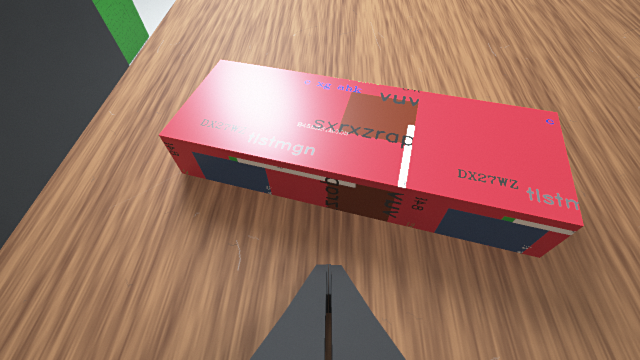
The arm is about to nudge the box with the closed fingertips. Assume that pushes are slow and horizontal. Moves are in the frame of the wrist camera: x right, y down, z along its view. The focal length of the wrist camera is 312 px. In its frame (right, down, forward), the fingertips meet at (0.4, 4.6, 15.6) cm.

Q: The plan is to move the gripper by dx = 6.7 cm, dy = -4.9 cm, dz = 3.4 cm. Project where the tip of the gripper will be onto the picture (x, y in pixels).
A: (437, 175)

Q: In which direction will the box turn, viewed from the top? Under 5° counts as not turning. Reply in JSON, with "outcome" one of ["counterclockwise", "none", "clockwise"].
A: {"outcome": "counterclockwise"}

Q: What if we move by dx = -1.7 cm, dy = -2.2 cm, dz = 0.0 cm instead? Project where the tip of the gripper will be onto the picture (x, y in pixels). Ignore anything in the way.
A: (293, 228)
